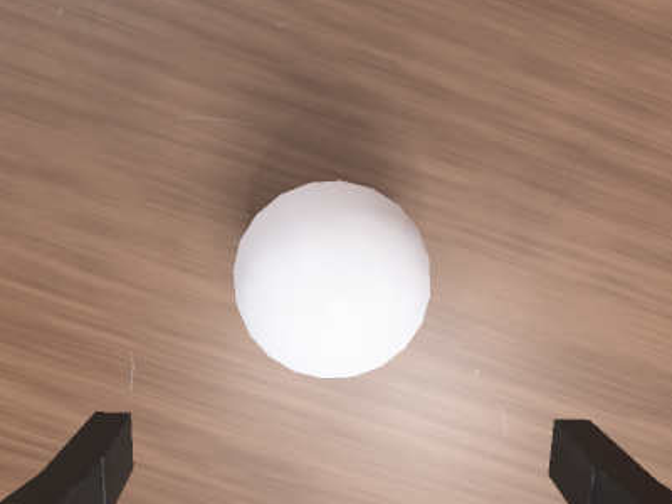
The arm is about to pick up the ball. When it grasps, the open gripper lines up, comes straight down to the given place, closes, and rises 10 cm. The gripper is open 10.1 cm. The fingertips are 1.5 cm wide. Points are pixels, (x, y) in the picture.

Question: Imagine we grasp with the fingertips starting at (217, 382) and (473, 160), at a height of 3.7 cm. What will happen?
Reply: It's held firmly, and lifts cleanly.
